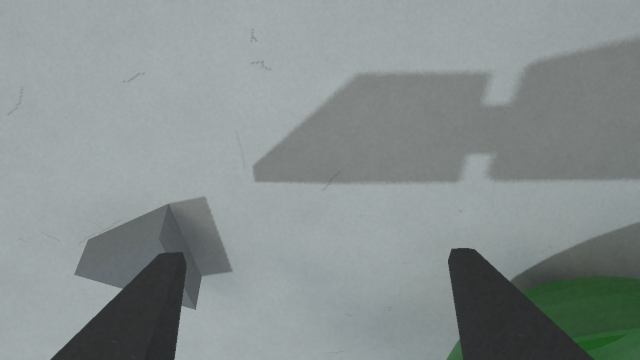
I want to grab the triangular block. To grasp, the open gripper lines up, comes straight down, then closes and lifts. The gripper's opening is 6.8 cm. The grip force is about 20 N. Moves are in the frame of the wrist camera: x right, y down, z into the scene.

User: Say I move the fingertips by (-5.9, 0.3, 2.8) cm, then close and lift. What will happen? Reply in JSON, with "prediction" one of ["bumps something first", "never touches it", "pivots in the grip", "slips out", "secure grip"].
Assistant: {"prediction": "secure grip"}

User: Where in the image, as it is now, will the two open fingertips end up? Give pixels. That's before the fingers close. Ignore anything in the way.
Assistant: (21, 254) and (237, 251)

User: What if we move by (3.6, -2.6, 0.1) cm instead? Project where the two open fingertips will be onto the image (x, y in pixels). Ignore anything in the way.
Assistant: (324, 157) and (588, 154)

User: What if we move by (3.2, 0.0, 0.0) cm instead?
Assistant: (309, 257) and (573, 254)

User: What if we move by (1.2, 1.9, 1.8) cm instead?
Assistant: (243, 311) and (473, 307)
